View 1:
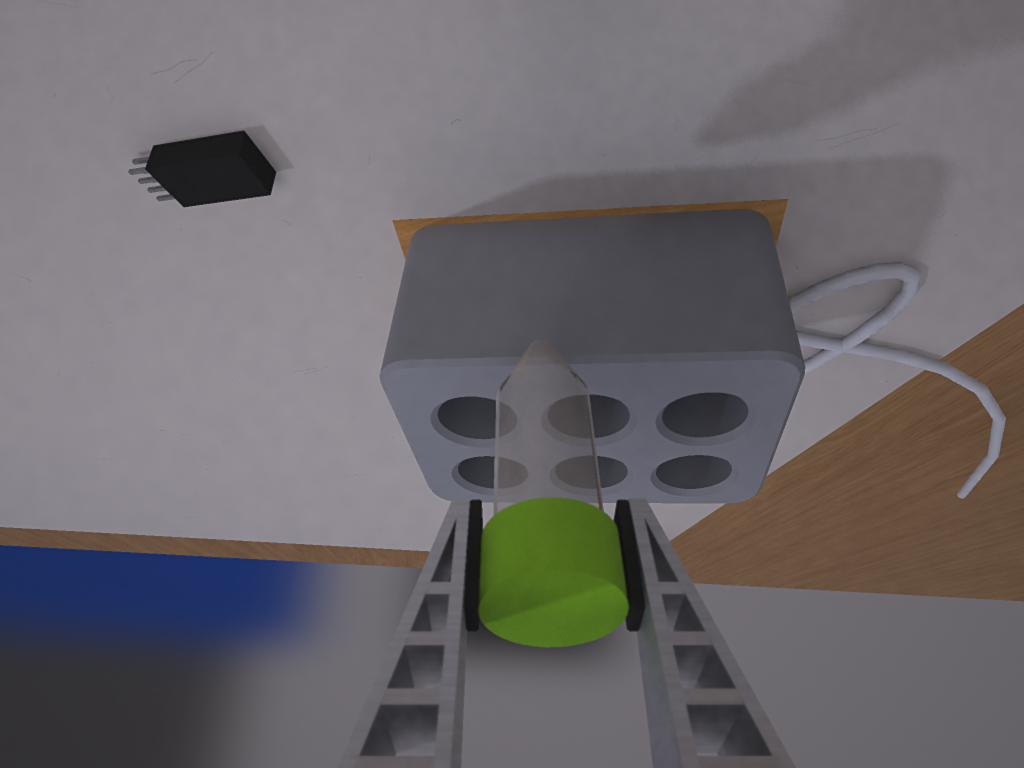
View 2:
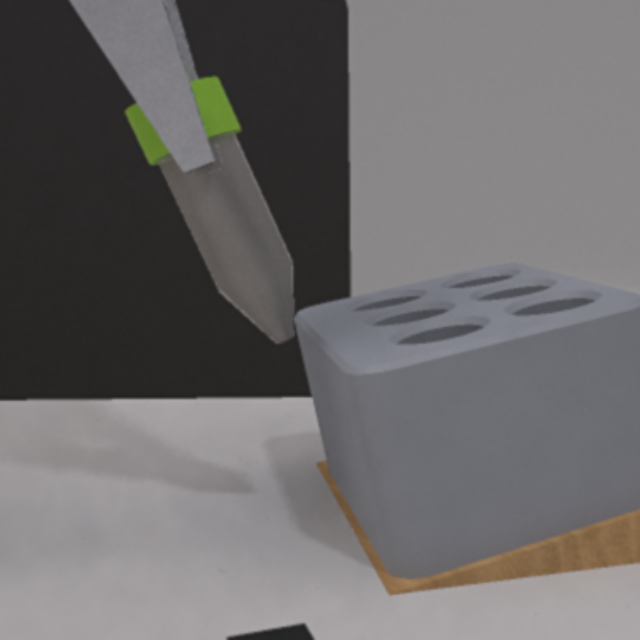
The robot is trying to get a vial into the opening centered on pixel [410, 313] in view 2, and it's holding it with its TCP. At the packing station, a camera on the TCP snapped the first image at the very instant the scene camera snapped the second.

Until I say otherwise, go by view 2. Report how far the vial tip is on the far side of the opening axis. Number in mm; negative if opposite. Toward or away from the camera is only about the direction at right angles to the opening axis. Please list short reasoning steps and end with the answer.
View 2: leading end at (285, 339), opening at (410, 313)
View 1: leading end at (540, 347), opening at (588, 422)
Let g be the gap along the axis, d the offset away from view 2's camera, and s the offset to the right in view 2
s ≈ -33.7 mm
In view 2 it looks -0.5 mm out along the axis: 0.98 g + 0.18 d + 0.01 s = -0.5
In view 1 it looks -11.0 mm across the axis (right is positive): 0.99 d - 0.12 s = -11.0
Solving: g = 2.6 mm, d = -15.2 mm
Answer: -15.2
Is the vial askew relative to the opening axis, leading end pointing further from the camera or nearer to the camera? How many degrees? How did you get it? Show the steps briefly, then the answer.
If it were straight, the vial would be seen about 80° from end-on
It's seen about 84° from end-on
Its back end leans 84 - 80 = 4° further from the camera, so its leading end points nearer to the camera
Answer: 4° nearer
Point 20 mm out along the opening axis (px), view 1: (588, 487)
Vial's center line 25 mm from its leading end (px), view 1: (544, 425)
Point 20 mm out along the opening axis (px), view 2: (396, 243)
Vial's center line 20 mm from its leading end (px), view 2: (252, 268)
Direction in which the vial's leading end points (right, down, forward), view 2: [0.37, 0.91, 0.21]
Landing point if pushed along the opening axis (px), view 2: (287, 349)
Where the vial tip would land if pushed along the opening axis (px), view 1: (540, 338)
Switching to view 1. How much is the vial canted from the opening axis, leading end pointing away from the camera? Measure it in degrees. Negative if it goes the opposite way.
11
